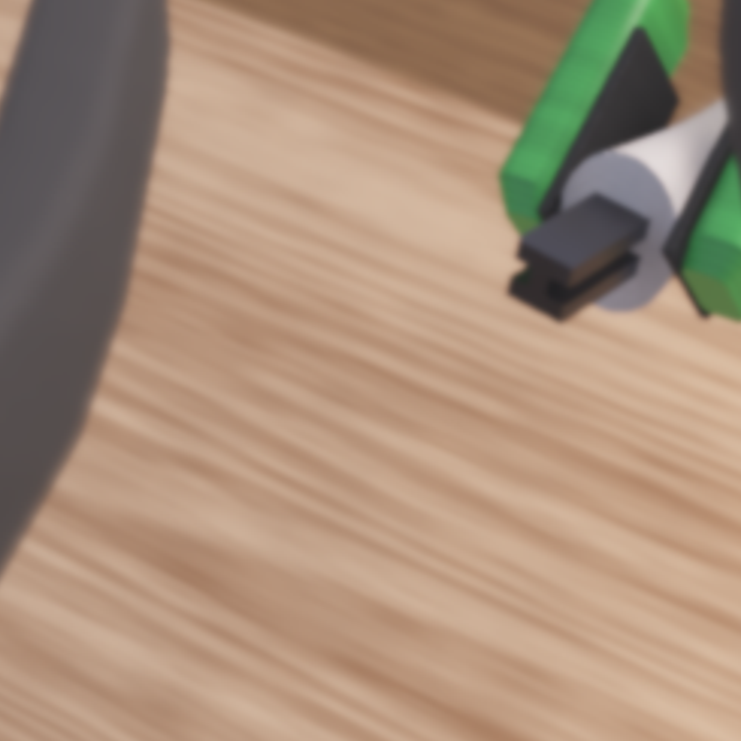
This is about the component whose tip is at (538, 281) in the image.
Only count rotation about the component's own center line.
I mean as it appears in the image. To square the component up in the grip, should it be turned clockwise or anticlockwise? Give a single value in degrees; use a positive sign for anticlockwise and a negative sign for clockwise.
10
